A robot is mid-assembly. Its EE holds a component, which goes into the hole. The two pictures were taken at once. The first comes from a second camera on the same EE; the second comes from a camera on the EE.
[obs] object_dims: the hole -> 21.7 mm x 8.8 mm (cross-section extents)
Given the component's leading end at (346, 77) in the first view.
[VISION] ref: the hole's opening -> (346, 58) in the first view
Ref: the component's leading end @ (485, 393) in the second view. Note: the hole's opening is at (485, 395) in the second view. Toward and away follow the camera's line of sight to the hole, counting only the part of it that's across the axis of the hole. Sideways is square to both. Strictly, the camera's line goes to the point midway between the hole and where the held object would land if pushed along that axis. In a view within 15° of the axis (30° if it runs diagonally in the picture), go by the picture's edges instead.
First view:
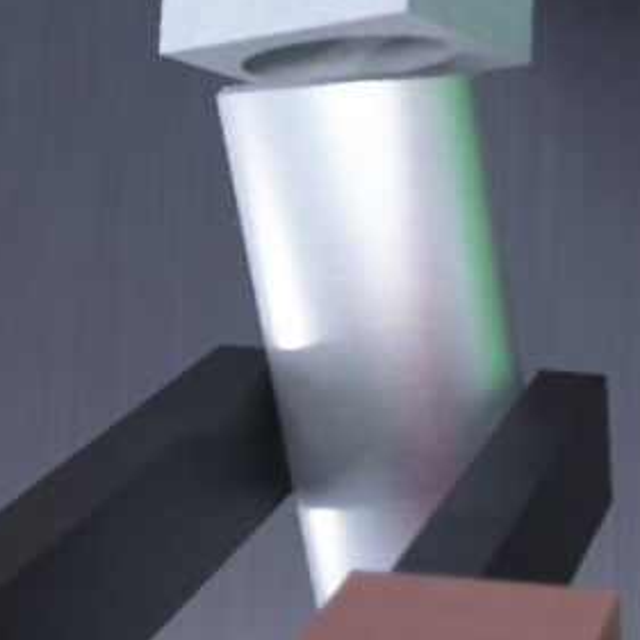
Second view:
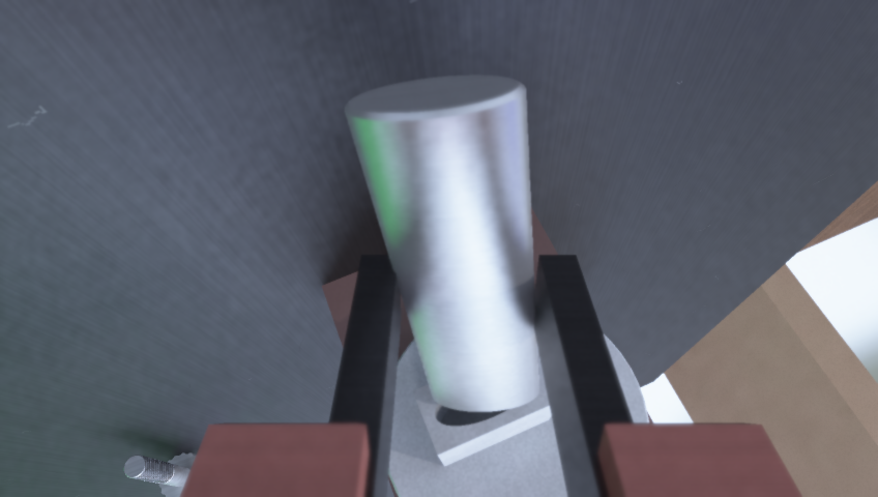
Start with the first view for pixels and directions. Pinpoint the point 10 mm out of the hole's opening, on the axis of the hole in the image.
(340, 179)
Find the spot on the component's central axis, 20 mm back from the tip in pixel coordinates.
(388, 317)
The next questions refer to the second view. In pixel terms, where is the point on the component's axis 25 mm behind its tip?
(471, 317)
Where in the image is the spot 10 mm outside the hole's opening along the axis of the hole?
(485, 384)
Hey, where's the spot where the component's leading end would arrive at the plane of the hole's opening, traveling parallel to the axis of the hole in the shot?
(485, 395)
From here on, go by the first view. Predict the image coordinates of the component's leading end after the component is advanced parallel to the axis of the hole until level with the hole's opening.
(347, 59)
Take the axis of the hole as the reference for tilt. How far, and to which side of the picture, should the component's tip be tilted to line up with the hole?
12° to the right
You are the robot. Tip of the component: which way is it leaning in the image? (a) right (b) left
b
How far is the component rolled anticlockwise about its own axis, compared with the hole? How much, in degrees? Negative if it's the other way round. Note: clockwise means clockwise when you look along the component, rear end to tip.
-23
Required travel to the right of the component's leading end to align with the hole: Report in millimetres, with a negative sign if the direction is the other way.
0
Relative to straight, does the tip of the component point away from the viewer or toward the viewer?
toward
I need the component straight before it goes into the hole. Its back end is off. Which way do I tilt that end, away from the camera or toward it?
Toward the camera.
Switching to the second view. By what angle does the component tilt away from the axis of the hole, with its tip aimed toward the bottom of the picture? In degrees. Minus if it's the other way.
18
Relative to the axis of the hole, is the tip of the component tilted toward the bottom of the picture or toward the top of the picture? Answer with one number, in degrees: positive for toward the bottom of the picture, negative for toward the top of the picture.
18
